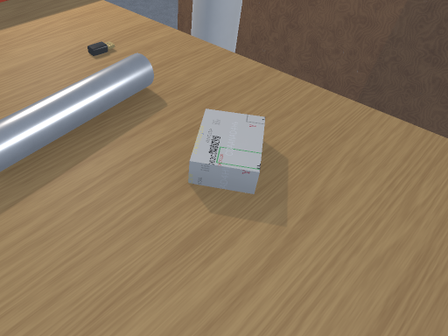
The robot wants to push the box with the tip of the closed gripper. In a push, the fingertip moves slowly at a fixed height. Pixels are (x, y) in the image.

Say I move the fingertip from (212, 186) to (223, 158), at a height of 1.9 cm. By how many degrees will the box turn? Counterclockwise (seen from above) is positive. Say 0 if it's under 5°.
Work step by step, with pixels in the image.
In the image, it goes mostly up.
The center of mass is at (228, 148). Projected to the push's height, it's at (229, 142).
The push's line passes through the center of mass.
Pushing up, through the center of mass, slides it with almost no turn.
Answer: 0
